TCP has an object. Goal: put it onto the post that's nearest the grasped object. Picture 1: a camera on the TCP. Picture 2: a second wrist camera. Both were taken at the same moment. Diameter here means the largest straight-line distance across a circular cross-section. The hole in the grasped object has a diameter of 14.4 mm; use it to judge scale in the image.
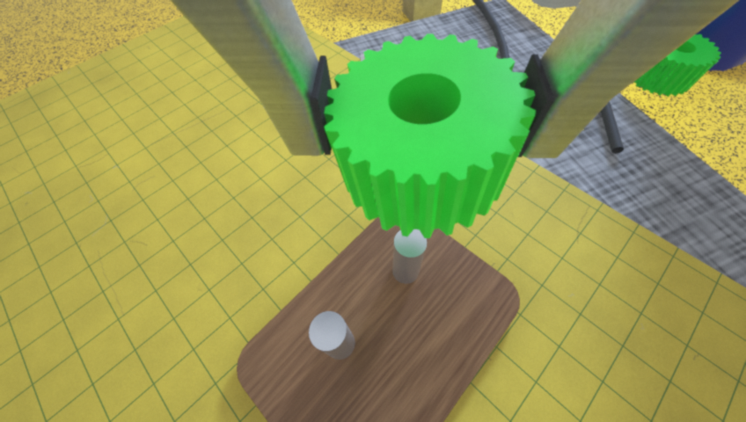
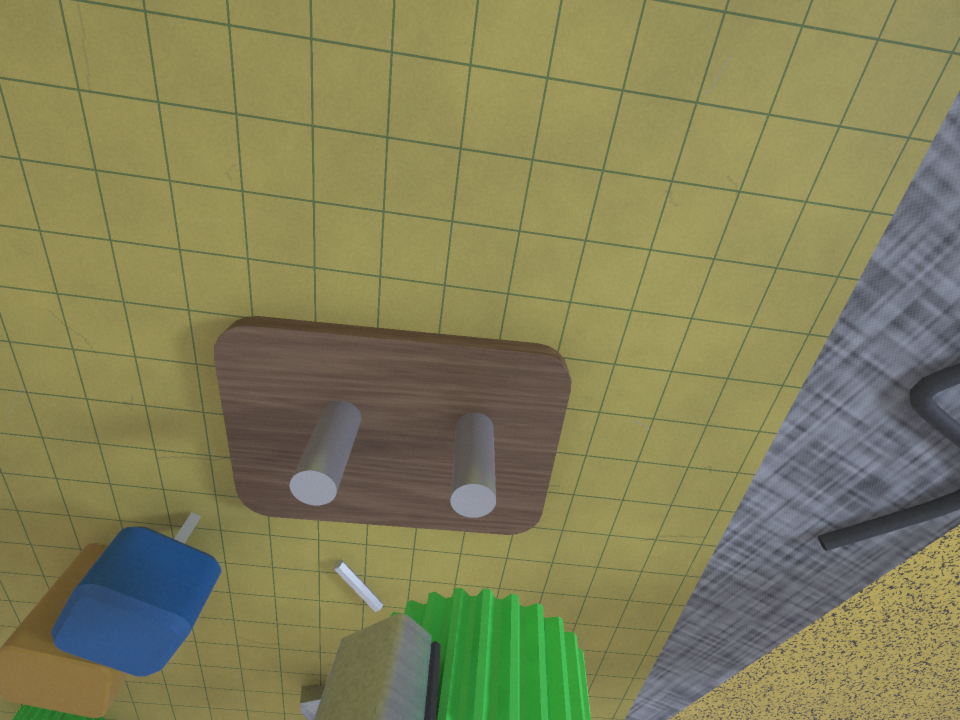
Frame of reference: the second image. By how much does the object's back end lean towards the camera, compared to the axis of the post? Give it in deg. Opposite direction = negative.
3
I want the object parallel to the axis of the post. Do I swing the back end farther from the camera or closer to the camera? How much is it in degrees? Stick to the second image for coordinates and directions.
3° farther
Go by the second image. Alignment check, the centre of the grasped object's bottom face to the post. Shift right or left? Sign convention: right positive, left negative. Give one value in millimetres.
-1.5
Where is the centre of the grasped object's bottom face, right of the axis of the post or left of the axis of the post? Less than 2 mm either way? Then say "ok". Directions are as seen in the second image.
ok
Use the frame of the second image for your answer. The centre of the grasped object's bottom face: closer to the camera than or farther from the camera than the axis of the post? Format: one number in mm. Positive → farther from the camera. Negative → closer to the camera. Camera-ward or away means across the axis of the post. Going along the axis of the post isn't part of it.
-0.9
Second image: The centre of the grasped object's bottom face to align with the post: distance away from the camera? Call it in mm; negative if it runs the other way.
0.9
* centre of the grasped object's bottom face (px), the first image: (422, 165)
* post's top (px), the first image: (410, 242)
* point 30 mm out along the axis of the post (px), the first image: (417, 200)
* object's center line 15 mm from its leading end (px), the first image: (423, 125)
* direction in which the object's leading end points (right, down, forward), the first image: [0.12, 0.47, 0.87]
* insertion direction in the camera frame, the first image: [0.04, 0.50, 0.86]
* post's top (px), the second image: (473, 501)
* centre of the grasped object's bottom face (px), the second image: (478, 660)
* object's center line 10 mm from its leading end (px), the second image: (474, 713)
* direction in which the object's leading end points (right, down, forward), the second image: [0.07, -0.44, 0.89]
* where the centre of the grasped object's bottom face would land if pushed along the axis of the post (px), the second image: (478, 498)
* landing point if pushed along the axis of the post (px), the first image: (410, 237)
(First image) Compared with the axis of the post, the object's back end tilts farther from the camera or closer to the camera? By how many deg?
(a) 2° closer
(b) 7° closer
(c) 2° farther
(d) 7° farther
a
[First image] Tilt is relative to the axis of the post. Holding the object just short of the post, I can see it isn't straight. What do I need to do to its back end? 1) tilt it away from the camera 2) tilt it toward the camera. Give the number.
1
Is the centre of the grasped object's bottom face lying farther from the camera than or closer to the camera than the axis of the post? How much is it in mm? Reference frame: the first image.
1.8 mm farther
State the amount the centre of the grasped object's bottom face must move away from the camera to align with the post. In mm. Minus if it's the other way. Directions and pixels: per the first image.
-1.8
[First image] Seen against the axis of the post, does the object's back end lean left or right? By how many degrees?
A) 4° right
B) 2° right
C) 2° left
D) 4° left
D
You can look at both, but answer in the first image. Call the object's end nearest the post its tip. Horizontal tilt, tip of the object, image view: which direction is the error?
Right
